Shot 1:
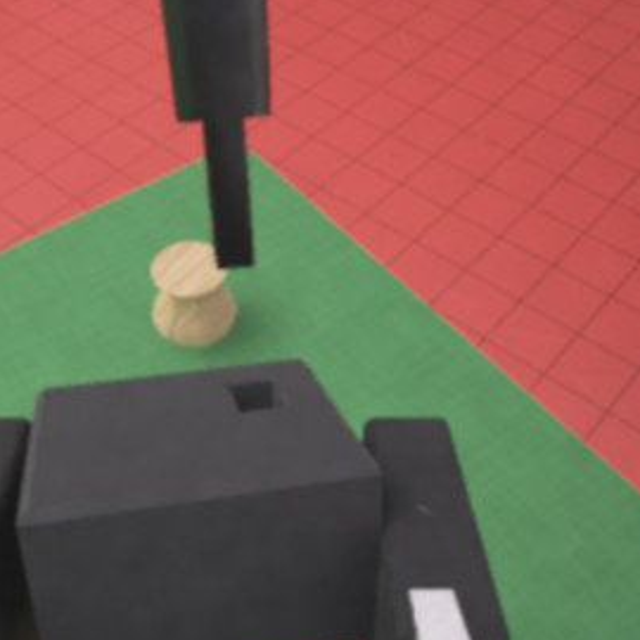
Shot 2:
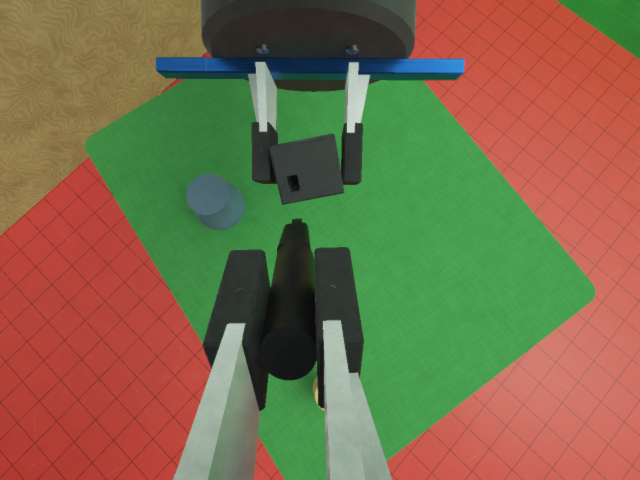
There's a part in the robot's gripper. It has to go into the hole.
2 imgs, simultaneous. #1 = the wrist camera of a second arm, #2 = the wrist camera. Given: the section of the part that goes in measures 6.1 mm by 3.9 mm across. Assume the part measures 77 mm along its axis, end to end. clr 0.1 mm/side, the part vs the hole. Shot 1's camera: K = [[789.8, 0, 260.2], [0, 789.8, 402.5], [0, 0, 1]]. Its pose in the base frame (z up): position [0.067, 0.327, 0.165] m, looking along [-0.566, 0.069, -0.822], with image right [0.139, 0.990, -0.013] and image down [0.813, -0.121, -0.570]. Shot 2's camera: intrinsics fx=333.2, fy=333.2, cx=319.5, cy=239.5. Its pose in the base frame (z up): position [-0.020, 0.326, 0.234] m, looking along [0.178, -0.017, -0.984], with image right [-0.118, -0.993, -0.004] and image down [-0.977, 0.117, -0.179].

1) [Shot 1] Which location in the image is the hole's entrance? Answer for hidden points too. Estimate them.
(256, 393)
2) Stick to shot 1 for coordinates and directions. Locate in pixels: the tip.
(234, 260)
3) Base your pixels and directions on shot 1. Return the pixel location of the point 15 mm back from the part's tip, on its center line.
(220, 102)
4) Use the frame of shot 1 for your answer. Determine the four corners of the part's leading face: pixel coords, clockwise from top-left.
(213, 254), (250, 251), (256, 267), (216, 271)
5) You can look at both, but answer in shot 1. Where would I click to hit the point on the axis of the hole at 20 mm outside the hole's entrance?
(243, 156)
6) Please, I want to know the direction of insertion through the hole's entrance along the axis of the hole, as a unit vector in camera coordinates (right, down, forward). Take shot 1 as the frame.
[0.05, 0.91, 0.42]
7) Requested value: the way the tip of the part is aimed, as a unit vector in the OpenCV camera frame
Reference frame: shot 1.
[0.07, 0.90, 0.44]
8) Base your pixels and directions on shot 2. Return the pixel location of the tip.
(297, 225)
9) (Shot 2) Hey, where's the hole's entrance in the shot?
(293, 183)
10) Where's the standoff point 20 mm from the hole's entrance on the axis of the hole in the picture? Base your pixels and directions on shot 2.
(290, 194)
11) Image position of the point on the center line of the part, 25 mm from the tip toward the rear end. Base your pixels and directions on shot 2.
(296, 248)
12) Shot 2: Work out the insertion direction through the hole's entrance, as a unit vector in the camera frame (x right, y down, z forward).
[-0.02, -0.35, 0.94]
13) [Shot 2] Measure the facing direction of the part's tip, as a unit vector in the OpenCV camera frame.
[-0.04, -0.32, 0.94]
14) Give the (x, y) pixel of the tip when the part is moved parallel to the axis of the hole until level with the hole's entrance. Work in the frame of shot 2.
(298, 219)
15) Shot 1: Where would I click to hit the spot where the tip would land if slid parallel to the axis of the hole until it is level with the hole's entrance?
(238, 336)
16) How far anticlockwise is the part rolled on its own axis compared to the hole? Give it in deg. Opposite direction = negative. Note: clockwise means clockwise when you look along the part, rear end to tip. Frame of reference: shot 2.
-5
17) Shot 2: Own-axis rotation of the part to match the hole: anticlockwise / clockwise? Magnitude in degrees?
5° anticlockwise
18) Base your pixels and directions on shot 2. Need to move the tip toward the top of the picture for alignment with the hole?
yes
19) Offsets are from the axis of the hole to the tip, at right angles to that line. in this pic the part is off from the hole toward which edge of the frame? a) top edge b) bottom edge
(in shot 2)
b
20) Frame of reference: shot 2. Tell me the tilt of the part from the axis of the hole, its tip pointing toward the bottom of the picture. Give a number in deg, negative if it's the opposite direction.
1
